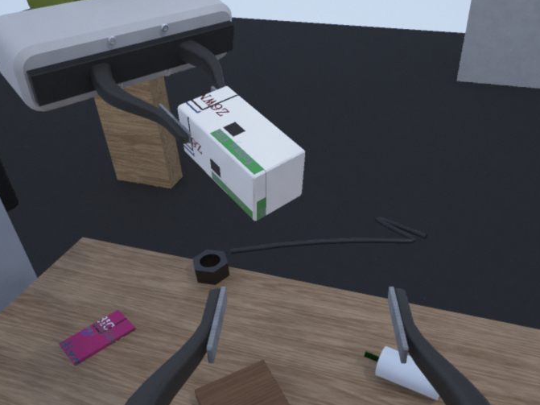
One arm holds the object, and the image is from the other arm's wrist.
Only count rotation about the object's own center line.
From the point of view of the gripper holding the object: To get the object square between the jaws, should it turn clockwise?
no
